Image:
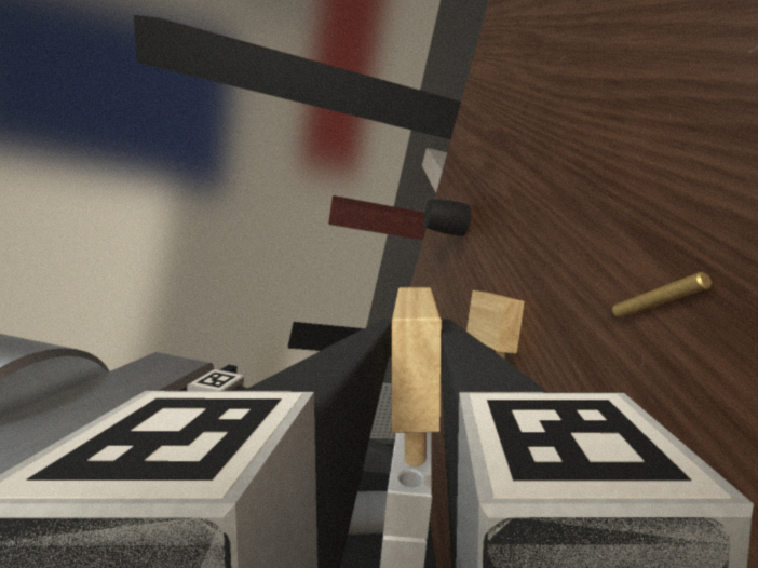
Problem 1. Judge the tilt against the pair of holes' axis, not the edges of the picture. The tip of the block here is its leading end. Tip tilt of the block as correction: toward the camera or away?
As correction, the tip should be tilted 4° away from the camera.
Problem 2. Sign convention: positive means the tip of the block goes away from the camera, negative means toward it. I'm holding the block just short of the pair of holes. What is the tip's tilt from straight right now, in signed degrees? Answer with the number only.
-4
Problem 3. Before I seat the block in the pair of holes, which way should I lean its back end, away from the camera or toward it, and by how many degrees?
Toward the camera, by 4 degrees.
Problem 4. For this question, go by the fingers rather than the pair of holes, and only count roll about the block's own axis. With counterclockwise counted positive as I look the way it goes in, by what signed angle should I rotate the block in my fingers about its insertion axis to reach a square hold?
-3°
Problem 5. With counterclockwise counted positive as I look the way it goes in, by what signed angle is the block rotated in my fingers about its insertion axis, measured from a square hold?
3°
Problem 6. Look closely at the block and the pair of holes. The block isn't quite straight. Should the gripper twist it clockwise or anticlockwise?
clockwise
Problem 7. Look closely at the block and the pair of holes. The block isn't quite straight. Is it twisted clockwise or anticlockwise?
anticlockwise
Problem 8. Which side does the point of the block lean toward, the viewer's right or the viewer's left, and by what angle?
The viewer's right, 5°
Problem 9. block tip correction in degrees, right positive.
-5
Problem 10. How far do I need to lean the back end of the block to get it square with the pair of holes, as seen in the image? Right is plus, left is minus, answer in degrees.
5°
